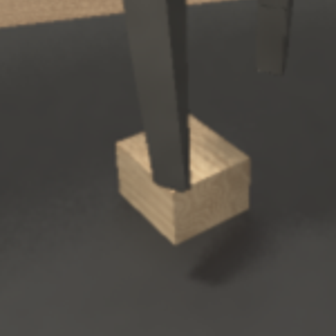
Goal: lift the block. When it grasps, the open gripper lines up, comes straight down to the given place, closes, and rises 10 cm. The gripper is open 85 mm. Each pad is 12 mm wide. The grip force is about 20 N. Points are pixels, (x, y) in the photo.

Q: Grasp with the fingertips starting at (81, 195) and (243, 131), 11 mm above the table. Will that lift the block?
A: Yes.
